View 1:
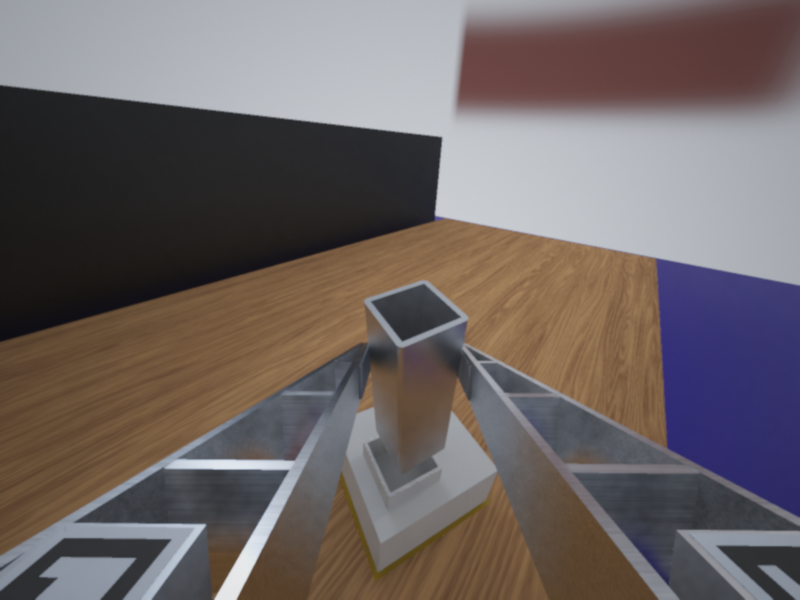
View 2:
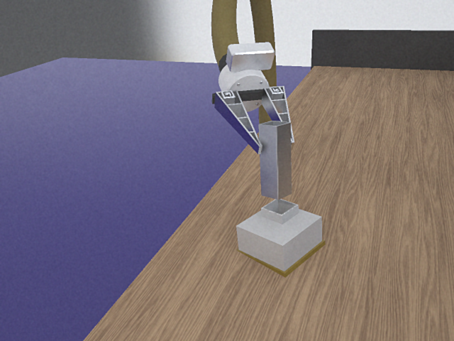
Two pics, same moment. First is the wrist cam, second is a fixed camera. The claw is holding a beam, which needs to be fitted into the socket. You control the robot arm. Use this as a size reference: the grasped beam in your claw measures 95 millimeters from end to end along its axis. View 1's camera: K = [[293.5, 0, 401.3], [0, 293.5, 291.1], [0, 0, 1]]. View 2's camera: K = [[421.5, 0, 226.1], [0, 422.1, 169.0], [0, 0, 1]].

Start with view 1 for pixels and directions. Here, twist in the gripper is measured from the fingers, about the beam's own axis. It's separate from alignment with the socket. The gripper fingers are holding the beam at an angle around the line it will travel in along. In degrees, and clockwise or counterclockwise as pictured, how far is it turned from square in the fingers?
30 degrees, counterclockwise
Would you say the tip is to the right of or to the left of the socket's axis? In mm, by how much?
Right, 3.1 mm
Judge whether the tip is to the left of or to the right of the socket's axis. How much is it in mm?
Right, 3.1 mm
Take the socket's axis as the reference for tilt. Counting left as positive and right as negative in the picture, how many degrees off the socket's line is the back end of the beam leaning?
3°
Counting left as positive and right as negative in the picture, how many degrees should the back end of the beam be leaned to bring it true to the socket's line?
-3°
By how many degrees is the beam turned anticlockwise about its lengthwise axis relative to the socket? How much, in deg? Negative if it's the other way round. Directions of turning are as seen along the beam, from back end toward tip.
1
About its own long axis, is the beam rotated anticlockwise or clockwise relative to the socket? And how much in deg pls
Anticlockwise, 1°
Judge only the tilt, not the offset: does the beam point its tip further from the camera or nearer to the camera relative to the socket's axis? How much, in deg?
Further, 7°
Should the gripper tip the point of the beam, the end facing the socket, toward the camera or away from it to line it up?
Toward the camera
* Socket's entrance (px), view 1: [401, 454]
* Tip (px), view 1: [409, 437]
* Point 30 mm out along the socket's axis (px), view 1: [406, 422]
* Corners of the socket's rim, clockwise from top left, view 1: [367, 442], [411, 423], [438, 466], [390, 492]
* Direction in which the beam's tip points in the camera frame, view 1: [0.00, 0.81, 0.59]
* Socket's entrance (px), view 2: [279, 206]
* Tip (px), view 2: [276, 194]
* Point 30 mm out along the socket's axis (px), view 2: [278, 186]
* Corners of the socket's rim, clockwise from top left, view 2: [262, 207], [277, 198], [296, 204], [281, 214]
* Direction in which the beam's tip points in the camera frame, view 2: [0.06, 0.96, 0.28]
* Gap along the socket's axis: 18.3 mm
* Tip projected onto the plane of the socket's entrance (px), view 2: [277, 206]
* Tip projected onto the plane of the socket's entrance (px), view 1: [406, 455]
